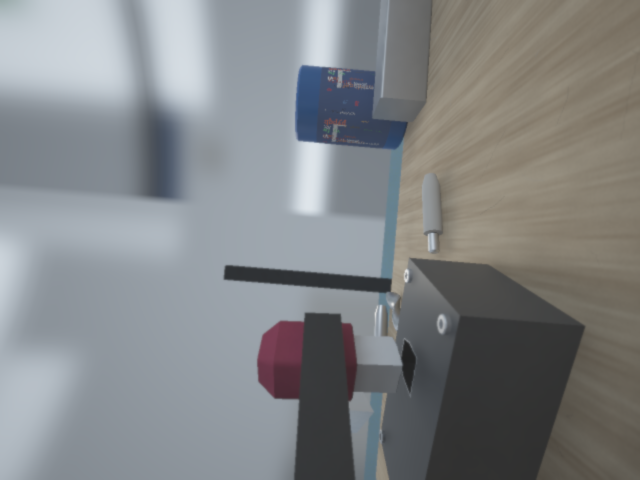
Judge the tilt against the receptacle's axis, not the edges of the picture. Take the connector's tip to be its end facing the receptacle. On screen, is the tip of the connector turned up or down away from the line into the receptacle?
up

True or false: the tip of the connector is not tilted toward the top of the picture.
False

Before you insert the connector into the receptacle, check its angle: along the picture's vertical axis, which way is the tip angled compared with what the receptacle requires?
Up
